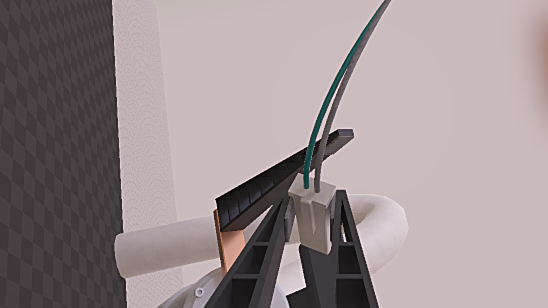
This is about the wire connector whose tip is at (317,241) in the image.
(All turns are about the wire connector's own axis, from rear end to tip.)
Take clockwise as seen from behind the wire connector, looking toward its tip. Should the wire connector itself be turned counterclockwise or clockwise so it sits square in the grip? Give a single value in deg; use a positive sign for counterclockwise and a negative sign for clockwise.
22
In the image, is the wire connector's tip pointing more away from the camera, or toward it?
away
